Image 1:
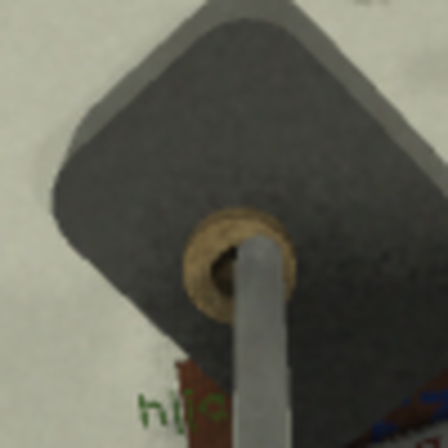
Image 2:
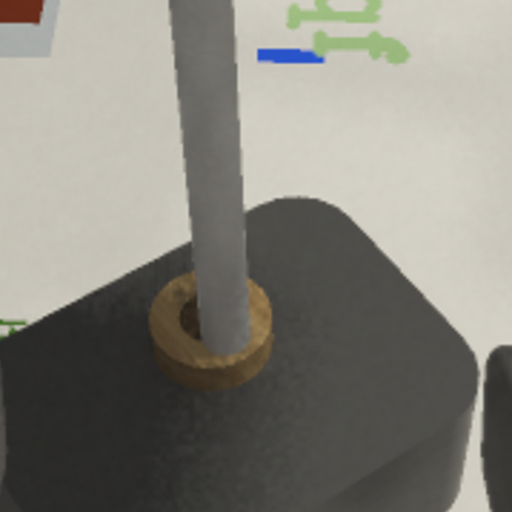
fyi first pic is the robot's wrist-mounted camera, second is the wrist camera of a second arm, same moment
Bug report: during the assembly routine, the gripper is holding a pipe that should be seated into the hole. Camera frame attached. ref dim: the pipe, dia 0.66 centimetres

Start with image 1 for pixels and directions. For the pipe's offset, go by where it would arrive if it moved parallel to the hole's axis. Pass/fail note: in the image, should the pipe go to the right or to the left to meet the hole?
To the left

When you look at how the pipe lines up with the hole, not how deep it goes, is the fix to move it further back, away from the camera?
Yes

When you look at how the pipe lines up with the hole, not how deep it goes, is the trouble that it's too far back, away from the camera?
No

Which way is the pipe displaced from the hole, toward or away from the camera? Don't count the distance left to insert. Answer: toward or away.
toward
